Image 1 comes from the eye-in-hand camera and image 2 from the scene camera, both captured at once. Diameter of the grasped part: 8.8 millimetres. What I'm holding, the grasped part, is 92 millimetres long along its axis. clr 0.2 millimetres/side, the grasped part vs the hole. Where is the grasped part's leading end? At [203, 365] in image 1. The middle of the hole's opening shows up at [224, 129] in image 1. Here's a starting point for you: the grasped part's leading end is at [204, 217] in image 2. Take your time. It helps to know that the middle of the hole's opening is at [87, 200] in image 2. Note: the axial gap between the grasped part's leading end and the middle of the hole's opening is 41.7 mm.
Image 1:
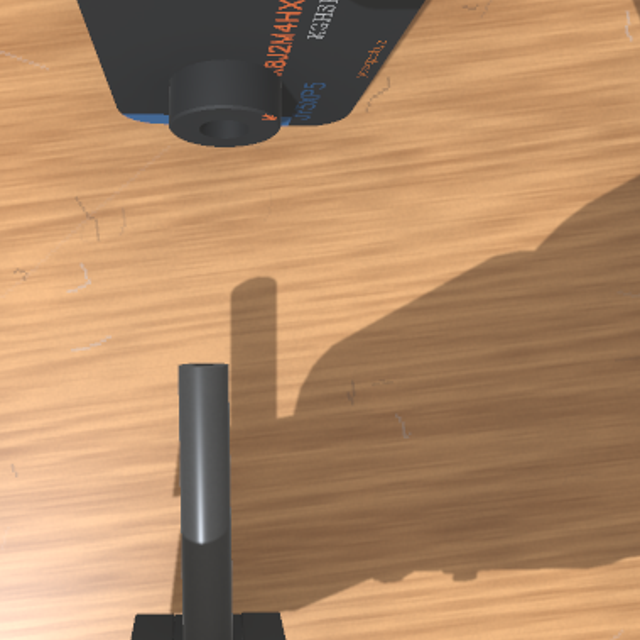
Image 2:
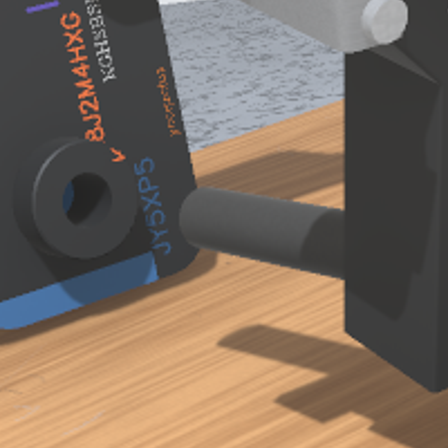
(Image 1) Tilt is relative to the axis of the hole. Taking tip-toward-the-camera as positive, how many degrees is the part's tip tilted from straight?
2.2 degrees
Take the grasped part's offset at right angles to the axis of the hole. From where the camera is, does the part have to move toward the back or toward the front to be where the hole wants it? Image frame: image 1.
back
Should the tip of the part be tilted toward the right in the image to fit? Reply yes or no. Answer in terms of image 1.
yes
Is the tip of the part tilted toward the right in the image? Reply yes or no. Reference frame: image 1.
no
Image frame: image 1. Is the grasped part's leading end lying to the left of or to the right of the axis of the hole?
left
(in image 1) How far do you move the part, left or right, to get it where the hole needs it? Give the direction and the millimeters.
3.0 mm right
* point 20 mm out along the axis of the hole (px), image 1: [222, 242]
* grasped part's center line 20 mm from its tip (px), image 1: [205, 479]
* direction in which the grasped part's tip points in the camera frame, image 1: [-0.02, -1.00, -0.03]
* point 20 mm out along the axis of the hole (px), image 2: [148, 210]
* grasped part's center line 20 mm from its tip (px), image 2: [290, 234]
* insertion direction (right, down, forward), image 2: [-0.45, -0.01, 0.89]
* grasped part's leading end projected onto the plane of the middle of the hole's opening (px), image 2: [69, 195]
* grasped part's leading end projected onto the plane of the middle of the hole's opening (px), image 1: [207, 126]
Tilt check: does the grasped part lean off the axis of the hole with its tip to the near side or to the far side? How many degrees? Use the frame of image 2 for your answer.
2.7° to the near side
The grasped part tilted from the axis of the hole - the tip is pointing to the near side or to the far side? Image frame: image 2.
near side
